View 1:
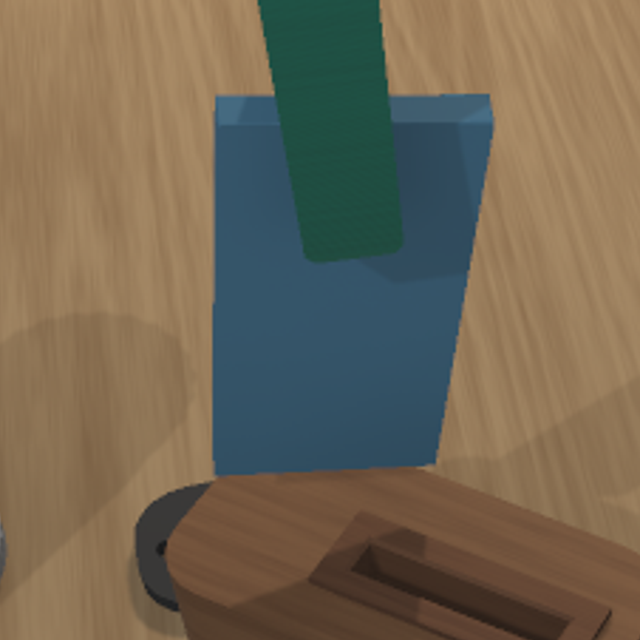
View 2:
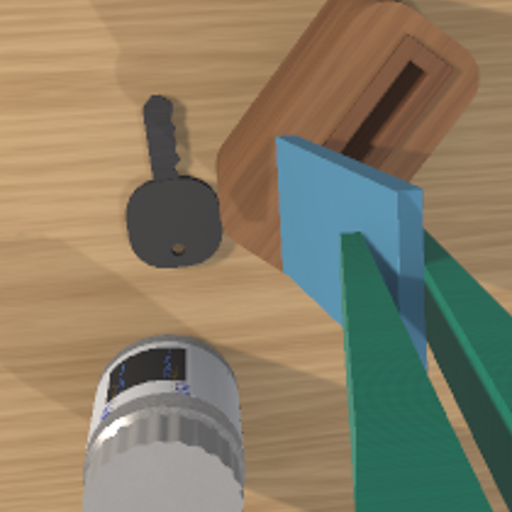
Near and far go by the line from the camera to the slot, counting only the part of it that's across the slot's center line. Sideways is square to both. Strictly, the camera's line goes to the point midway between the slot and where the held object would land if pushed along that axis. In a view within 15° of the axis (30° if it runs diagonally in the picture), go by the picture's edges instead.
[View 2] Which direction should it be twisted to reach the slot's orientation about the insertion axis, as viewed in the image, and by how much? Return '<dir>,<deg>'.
clockwise,37
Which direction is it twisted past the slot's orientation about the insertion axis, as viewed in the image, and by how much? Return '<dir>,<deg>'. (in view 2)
counterclockwise,37
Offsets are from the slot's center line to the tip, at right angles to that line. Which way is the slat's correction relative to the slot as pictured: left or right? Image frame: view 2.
Right
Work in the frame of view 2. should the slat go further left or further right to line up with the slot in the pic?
further right
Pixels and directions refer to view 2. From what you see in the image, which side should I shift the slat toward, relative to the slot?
The right
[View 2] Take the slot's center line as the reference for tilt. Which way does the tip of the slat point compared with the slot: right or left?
Left
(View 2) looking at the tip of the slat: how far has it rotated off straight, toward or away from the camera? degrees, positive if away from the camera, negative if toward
+4°
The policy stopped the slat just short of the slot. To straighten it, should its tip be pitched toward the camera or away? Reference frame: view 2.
Its tip should be pitched toward the camera.
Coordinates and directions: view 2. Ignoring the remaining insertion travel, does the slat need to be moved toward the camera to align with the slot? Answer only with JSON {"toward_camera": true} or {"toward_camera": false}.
{"toward_camera": true}
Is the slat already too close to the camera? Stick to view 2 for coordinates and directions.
No
